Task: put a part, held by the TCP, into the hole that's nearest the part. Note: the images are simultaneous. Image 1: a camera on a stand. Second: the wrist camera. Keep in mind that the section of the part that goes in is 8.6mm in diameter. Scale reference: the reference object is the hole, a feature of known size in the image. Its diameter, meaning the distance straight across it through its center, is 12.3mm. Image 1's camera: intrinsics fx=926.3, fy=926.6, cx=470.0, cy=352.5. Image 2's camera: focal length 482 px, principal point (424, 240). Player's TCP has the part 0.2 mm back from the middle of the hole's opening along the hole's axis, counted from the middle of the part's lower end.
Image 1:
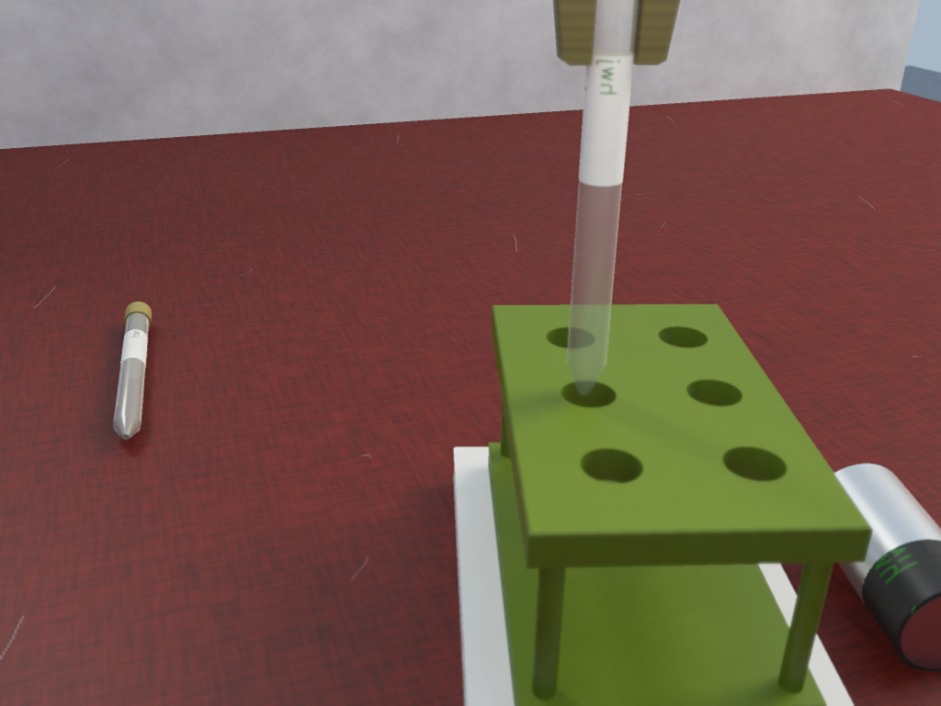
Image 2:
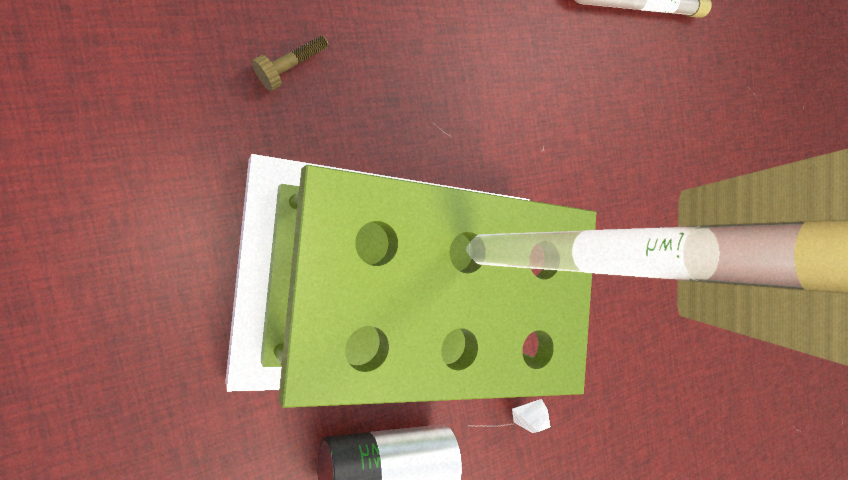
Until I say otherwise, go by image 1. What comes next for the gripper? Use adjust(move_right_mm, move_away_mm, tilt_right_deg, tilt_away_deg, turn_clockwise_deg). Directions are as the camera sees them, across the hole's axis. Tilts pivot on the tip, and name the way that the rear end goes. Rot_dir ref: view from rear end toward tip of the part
adjust(1.0, 0.1, 0, 0, 0)
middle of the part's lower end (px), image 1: (583, 393)
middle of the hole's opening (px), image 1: (588, 393)
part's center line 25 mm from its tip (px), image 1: (592, 289)
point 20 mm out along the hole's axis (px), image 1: (595, 312)
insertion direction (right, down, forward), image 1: [-0.01, 0.89, 0.45]
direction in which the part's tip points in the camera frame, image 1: [-0.01, 0.89, 0.45]
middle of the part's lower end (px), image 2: (468, 249)
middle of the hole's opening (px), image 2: (467, 252)
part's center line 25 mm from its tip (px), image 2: (519, 250)
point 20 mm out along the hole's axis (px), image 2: (506, 253)
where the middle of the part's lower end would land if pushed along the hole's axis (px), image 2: (468, 249)
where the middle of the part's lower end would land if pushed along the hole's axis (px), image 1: (583, 393)

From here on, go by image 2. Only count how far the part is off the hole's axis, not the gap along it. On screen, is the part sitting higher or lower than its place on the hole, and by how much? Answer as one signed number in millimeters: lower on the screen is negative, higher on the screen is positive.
+1.0 mm
